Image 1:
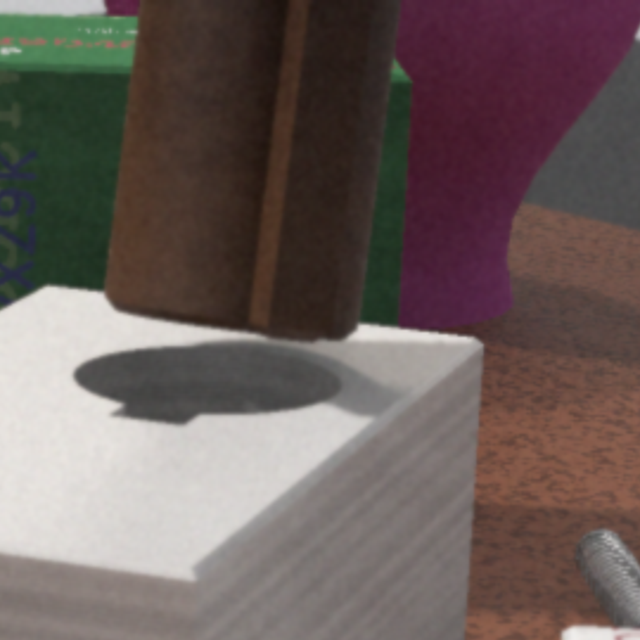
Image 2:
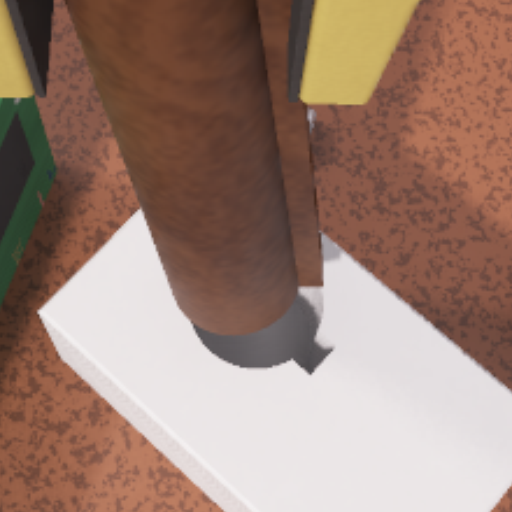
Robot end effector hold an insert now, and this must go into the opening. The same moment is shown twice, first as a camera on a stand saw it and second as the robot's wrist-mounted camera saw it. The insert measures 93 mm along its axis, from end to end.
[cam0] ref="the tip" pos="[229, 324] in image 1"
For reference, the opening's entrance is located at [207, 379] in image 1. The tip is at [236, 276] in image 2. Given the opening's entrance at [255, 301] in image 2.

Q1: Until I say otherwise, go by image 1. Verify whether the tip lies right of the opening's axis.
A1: Yes
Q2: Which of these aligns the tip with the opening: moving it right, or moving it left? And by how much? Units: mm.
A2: 1.5 mm left
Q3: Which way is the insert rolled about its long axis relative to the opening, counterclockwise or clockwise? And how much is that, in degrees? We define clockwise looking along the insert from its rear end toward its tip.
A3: 41 degrees counterclockwise
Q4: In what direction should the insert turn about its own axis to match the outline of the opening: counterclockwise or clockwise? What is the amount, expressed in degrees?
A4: 41 degrees clockwise
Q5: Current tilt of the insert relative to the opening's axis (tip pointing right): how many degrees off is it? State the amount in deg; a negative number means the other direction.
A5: -5
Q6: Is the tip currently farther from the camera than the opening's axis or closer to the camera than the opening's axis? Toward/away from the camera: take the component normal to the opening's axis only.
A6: Farther
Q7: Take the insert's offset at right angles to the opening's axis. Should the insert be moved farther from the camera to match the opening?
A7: No
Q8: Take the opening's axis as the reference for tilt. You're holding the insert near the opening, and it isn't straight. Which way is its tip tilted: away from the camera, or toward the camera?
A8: toward
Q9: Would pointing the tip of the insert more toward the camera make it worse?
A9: Yes
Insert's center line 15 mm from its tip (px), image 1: [254, 130]
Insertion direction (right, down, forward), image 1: [-0.04, 0.95, 0.31]
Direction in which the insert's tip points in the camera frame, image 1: [-0.13, 0.98, 0.13]
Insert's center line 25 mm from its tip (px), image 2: [216, 195]
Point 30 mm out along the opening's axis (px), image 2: [264, 238]
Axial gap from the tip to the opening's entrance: 3.4 mm
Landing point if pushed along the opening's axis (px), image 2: [235, 283]
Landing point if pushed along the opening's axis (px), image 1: [228, 367]
